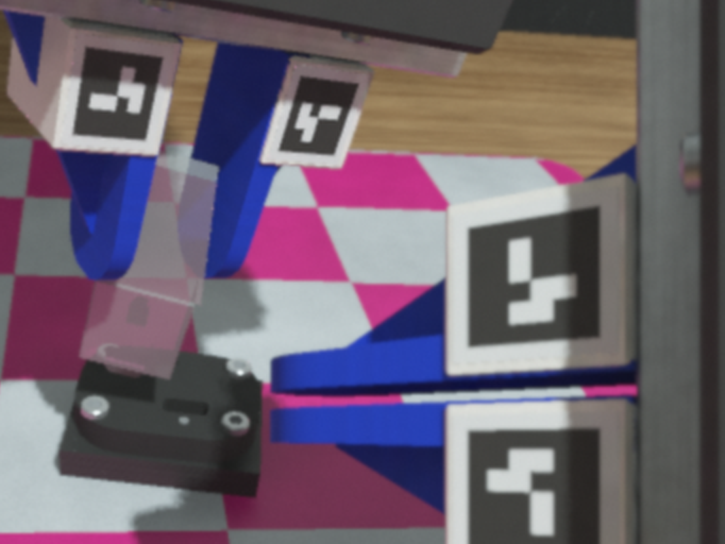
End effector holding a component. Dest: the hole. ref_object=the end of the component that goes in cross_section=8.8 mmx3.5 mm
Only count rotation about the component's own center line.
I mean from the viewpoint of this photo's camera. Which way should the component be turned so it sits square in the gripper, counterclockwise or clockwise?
Counterclockwise
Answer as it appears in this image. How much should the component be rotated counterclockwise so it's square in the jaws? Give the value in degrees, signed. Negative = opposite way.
29
